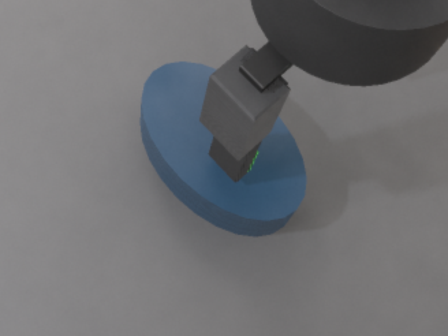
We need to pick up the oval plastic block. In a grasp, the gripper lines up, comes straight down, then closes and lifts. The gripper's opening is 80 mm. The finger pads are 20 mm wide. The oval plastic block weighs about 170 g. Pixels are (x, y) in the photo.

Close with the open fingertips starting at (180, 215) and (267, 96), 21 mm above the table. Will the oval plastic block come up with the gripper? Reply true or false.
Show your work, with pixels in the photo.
Way in: clear.
The fingers overlap it by 19 mm from their tips.
Width at the pads: 60 mm
Once gripped, the pads press on it head-on.
Weight: about 170 g
Center of mass: (219, 149), 4 mm horizontally from the middle of where it's gripped
The pads can hold that.
Answer: true
